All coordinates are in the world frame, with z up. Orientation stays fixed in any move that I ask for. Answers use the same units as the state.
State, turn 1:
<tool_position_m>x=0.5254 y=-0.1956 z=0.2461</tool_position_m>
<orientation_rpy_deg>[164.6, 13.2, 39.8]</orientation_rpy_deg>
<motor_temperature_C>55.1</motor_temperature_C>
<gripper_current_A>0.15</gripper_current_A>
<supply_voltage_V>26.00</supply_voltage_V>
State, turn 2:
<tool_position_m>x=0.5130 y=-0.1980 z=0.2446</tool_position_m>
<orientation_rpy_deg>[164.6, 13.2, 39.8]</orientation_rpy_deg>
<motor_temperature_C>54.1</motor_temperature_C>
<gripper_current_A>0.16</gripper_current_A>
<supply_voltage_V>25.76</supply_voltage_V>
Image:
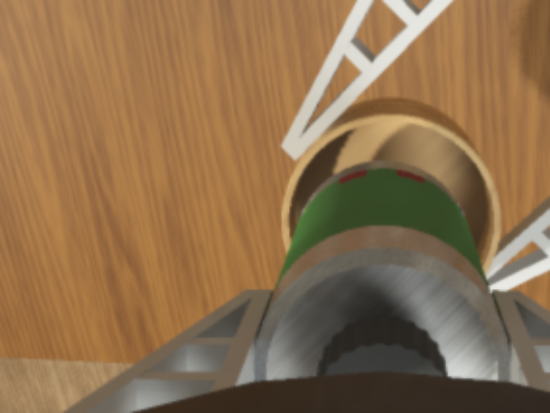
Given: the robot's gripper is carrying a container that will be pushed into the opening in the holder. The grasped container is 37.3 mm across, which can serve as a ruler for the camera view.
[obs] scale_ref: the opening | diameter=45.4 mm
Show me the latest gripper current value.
0.16 A

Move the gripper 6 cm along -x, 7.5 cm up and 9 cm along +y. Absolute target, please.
x=0.4530 y=-0.1080 z=0.3196
